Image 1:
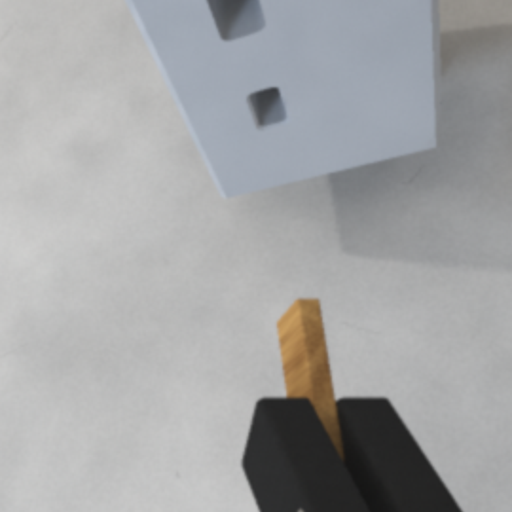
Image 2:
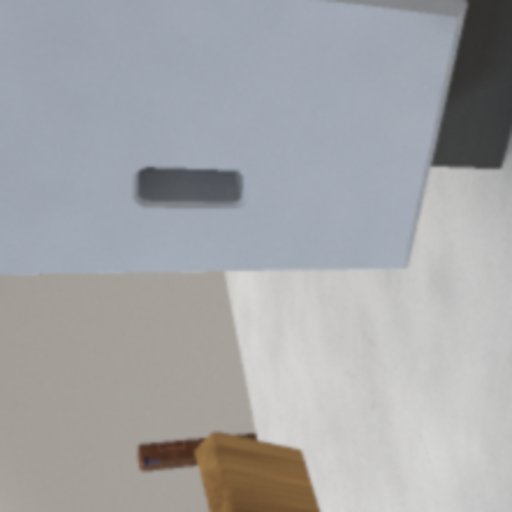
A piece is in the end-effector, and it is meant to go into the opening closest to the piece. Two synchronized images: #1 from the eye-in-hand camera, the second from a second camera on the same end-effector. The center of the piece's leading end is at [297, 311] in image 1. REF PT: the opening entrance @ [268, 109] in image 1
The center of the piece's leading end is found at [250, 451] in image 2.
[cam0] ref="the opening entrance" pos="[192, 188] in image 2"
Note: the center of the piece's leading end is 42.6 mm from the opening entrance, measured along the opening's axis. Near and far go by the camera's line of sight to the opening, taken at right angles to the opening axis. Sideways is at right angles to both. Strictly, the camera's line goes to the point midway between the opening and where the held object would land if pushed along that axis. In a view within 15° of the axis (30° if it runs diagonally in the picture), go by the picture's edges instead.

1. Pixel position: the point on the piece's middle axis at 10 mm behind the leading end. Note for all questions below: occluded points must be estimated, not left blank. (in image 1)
[305, 366]

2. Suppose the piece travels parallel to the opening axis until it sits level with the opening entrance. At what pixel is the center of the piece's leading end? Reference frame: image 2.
[178, 189]

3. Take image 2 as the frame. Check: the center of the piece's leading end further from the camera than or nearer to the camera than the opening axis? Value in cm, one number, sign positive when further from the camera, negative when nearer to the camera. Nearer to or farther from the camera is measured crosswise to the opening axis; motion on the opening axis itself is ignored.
0.0

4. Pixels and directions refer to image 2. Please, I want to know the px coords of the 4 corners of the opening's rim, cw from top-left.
[138, 169], [245, 173], [242, 205], [138, 203]

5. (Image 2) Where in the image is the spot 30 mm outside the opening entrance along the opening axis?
[242, 363]

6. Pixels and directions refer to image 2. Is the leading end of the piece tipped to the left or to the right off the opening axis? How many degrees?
0 degrees

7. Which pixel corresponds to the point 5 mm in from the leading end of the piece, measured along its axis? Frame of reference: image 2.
[260, 488]

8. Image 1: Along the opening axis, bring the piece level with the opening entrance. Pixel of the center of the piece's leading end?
[266, 105]

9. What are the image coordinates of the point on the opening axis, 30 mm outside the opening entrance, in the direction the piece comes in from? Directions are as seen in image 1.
[289, 249]

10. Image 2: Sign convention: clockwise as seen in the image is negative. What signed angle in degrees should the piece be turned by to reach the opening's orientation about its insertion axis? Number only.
28

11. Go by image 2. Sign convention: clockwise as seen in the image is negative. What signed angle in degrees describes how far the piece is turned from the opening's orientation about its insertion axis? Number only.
-28
